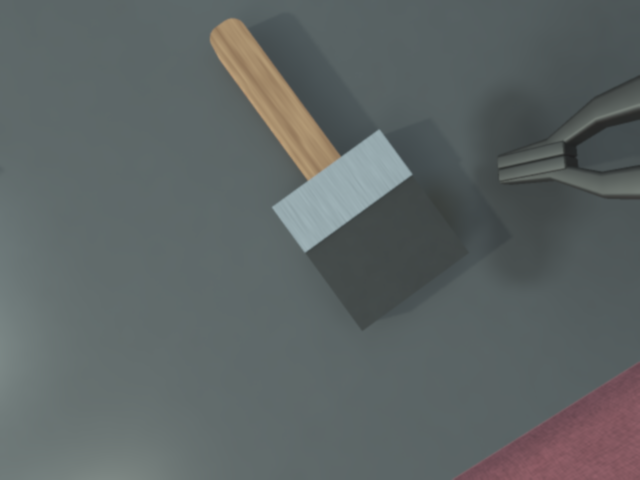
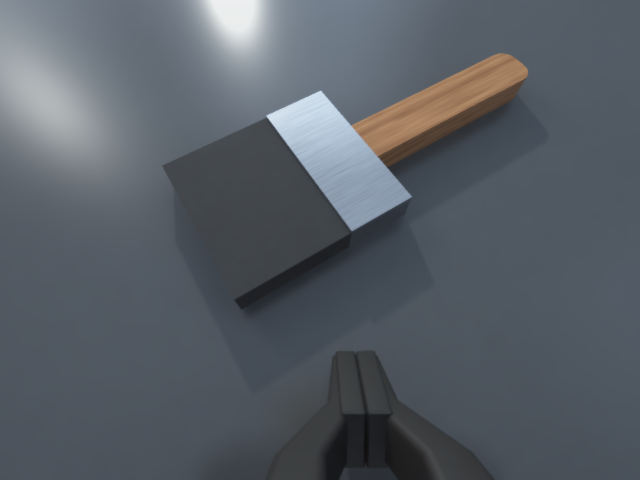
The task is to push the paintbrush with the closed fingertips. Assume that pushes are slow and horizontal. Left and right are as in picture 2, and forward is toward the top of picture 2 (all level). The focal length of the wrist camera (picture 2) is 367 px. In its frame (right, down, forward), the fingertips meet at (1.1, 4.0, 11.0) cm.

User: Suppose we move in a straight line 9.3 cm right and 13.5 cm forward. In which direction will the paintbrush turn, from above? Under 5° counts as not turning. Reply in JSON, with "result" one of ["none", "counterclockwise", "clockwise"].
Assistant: {"result": "none"}

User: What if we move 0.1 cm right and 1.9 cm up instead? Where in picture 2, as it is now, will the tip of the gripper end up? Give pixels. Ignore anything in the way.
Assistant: (366, 365)
